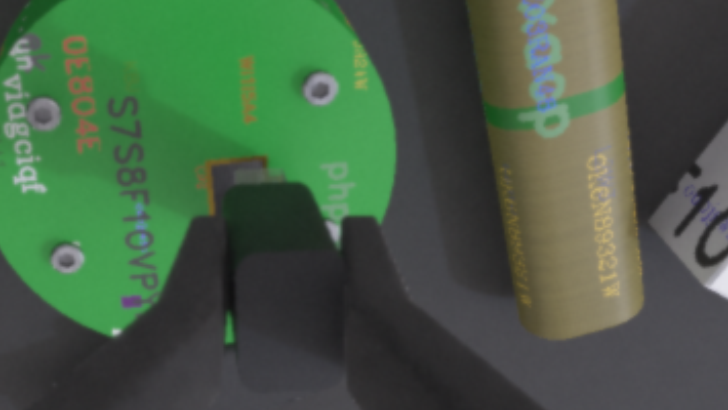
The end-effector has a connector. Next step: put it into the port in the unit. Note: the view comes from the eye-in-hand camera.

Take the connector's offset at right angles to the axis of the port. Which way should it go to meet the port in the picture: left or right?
Left

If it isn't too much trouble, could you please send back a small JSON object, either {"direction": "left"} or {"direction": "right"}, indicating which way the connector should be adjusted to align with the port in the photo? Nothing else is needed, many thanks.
{"direction": "left"}

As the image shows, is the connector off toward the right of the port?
Yes

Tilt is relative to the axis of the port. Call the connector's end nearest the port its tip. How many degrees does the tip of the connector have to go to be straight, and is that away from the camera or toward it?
10.4°, toward the camera

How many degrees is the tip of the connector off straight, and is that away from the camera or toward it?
10.4°, away from the camera

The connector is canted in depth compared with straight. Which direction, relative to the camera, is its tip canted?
Away from the camera
